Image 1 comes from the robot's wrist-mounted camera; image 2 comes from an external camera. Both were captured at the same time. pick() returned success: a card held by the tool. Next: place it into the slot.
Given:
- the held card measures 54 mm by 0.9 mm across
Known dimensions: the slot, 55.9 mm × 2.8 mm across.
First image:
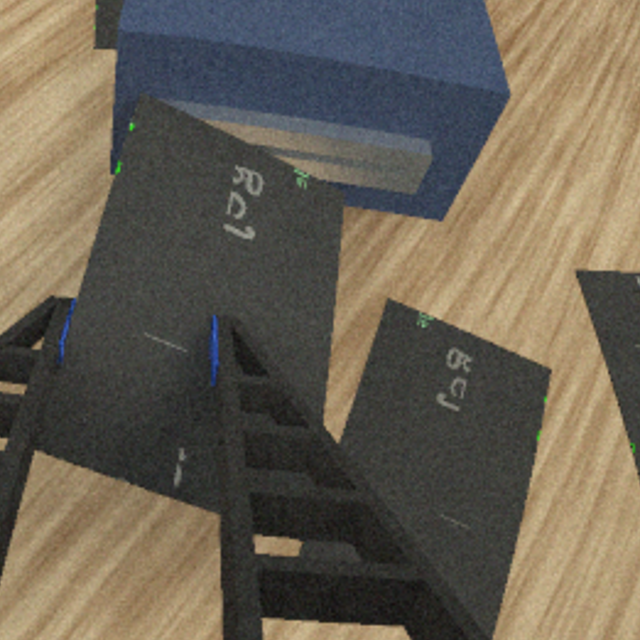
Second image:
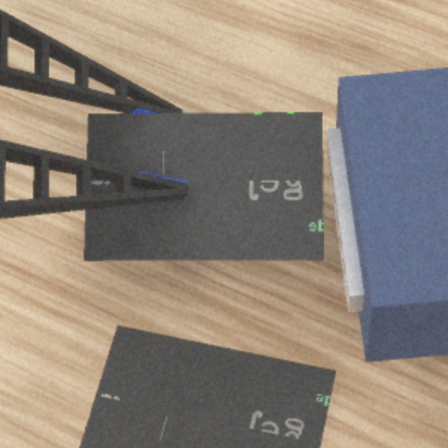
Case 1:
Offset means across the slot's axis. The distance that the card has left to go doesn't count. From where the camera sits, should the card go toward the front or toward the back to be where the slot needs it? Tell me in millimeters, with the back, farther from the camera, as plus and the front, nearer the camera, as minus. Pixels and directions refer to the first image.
+7.1 mm
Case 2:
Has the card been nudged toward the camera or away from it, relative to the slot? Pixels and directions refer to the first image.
Toward it
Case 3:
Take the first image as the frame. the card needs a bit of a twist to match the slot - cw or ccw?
ccw
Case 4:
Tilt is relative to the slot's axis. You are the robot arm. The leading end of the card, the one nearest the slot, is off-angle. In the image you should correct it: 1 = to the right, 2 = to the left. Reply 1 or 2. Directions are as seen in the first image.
2
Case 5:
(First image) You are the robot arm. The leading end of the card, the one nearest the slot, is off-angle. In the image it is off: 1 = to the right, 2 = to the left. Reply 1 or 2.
1
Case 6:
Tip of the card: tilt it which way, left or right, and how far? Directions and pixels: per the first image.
6° to the left
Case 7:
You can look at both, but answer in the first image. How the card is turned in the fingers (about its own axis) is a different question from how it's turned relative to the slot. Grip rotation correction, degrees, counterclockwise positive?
+20°
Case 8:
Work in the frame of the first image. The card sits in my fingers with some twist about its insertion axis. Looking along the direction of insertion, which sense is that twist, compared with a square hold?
Clockwise
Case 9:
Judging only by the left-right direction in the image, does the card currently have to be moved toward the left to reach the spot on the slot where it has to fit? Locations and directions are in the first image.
No
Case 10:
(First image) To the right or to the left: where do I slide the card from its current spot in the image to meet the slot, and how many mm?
To the right, 10.0 mm
